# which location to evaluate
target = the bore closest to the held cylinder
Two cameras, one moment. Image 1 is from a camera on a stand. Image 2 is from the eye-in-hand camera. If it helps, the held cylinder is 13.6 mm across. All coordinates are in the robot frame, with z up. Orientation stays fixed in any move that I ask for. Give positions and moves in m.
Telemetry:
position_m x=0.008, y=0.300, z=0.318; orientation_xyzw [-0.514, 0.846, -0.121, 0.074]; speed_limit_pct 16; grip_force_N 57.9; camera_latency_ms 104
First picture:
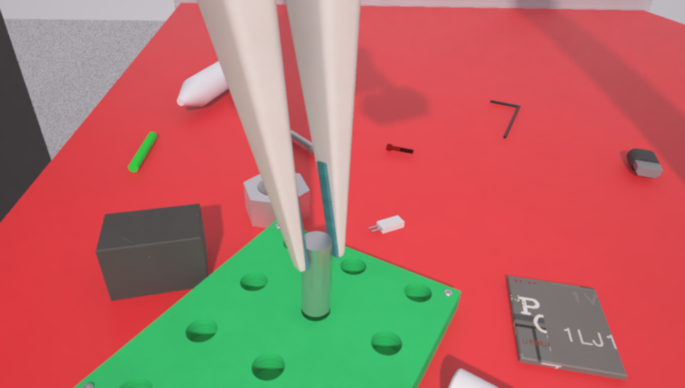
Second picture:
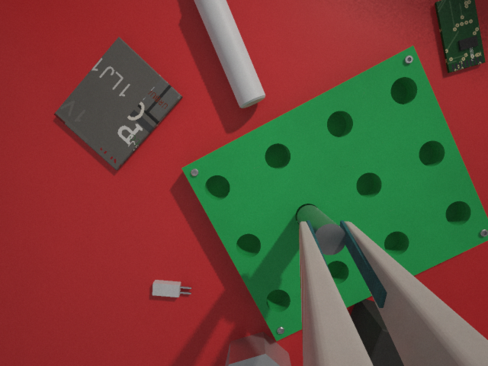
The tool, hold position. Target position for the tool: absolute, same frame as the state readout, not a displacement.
x=0.008, y=0.300, z=0.318
